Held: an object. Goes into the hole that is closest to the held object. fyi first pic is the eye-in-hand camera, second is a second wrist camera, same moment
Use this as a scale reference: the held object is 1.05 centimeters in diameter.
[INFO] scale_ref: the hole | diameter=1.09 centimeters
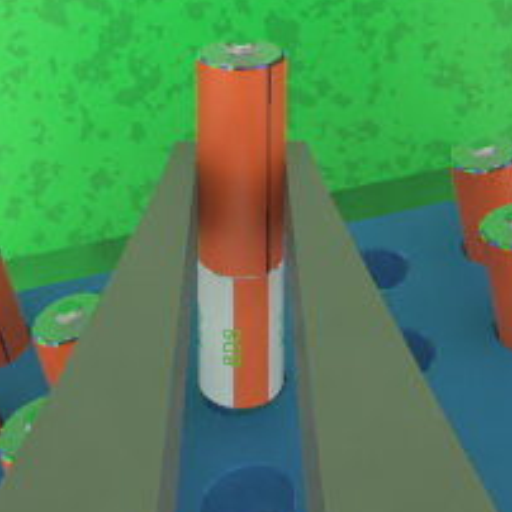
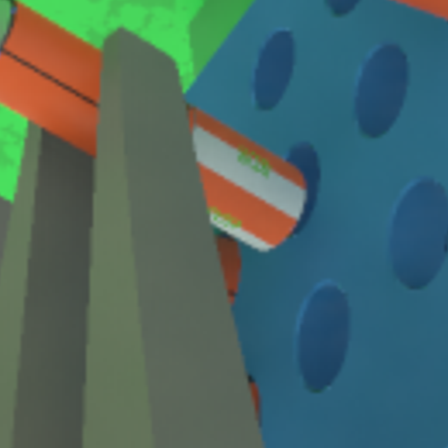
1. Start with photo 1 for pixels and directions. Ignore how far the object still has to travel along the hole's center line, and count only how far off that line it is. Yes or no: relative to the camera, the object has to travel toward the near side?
No
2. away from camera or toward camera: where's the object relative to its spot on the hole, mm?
toward camera, 4 mm
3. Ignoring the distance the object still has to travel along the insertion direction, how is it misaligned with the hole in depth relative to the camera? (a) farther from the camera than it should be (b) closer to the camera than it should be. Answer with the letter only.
b
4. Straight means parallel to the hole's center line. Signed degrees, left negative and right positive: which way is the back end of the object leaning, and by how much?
+13°
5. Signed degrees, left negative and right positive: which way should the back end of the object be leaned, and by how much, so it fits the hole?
-13°
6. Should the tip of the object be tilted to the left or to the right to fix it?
The tip should be tilted to the right.
